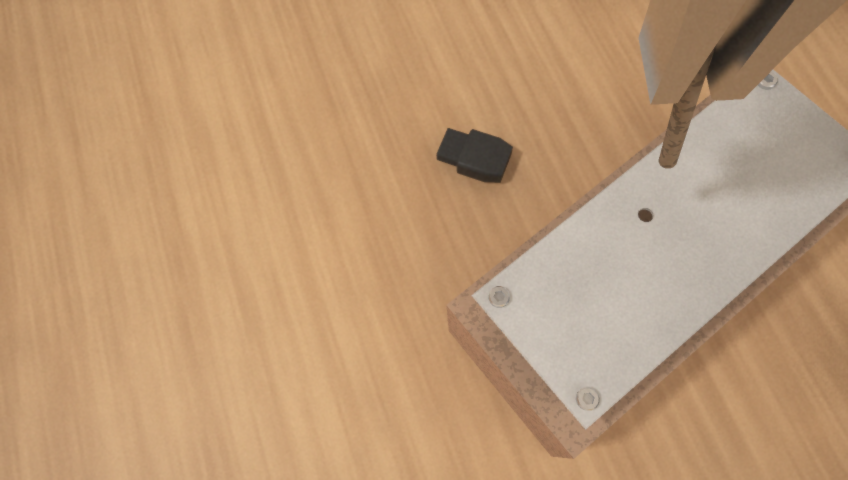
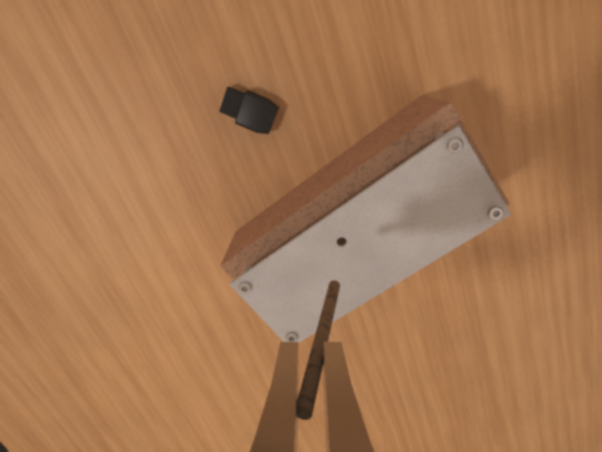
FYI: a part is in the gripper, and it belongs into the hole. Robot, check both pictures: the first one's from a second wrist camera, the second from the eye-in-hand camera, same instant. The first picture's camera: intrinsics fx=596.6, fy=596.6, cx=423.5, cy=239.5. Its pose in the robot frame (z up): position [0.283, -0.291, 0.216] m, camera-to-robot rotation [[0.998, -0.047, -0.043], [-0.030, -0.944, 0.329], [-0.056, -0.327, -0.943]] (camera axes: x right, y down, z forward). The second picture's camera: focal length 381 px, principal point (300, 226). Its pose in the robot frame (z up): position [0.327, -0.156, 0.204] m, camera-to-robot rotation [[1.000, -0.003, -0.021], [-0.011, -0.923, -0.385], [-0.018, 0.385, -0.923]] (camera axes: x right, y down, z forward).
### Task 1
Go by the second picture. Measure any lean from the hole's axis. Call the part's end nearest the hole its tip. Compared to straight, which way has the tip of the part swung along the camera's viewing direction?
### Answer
Away from the camera
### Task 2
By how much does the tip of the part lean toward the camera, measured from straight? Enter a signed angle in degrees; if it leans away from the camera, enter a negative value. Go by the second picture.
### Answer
-2°
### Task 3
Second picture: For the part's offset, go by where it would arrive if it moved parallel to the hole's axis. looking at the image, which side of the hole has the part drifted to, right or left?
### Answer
left
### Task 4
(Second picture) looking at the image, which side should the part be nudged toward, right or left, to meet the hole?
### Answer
right
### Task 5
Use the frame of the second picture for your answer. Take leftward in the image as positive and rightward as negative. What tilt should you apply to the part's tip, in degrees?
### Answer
11°
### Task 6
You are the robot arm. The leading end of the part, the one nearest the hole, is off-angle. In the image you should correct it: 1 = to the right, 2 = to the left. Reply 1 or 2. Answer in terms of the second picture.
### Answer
2
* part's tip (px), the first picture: (667, 160)
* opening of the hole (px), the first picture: (646, 214)
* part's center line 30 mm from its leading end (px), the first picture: (688, 91)
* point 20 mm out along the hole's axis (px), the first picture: (668, 186)
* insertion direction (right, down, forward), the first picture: [0.06, 0.33, 0.94]
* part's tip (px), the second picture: (334, 285)
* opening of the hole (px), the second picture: (341, 242)
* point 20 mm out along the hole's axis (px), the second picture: (345, 263)
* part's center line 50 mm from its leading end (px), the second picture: (308, 392)
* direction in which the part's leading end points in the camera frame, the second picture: [0.21, -0.37, 0.90]
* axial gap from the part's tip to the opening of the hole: 36 mm
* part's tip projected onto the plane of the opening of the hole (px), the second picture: (329, 242)
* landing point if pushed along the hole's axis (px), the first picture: (627, 216)
